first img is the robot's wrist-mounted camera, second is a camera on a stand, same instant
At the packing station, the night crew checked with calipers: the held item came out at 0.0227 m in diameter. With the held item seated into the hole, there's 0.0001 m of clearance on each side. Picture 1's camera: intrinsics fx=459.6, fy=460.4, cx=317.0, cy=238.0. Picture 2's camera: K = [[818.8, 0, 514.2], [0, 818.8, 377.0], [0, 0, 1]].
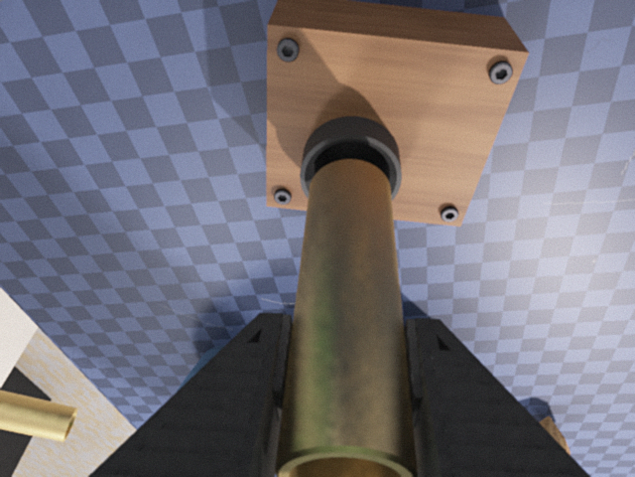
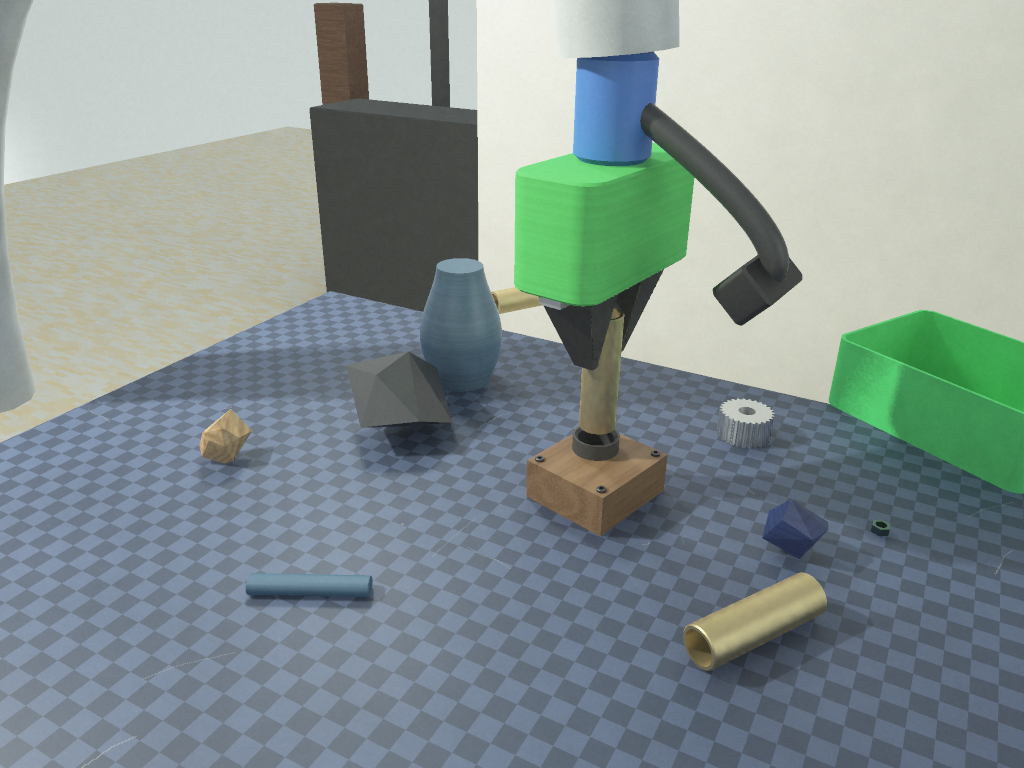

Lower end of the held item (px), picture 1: x=349, y=193
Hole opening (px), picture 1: x=350, y=179
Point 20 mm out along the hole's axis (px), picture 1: x=349, y=225
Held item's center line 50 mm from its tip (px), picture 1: x=347, y=345
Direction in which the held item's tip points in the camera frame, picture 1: [0.06, -0.67, 0.74]
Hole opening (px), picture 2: x=596, y=434
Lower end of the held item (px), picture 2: x=597, y=425
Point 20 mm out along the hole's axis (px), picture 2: x=598, y=406
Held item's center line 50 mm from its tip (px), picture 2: x=602, y=352
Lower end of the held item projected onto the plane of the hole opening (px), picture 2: x=596, y=434
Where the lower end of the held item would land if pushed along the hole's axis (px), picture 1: x=350, y=179

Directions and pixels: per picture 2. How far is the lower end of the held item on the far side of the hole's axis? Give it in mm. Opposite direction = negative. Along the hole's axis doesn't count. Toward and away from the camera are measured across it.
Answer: 0.0
